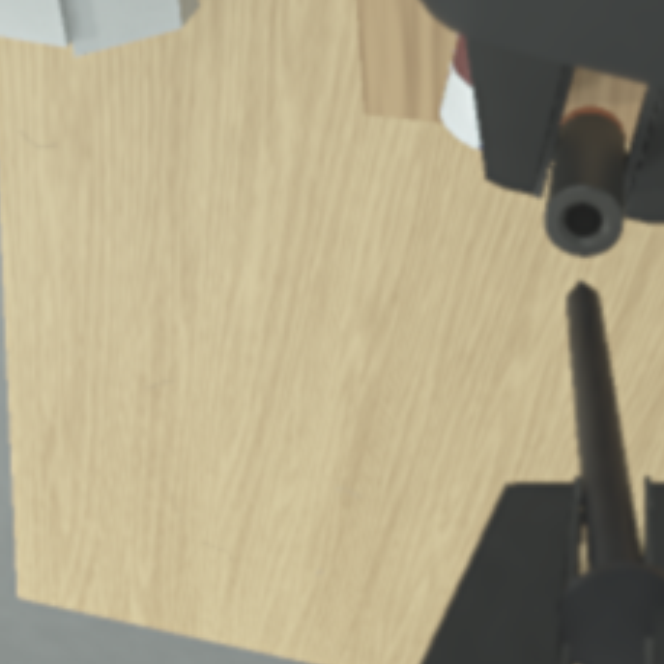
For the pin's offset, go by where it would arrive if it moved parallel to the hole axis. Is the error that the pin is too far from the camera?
Yes
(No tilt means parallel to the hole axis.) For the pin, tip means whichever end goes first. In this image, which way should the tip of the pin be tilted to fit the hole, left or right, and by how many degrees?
Right, 4 degrees
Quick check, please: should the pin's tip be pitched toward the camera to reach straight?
Yes
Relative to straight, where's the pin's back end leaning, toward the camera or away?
It's leaning toward the camera.
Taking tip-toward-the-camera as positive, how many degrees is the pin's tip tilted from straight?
-10 degrees
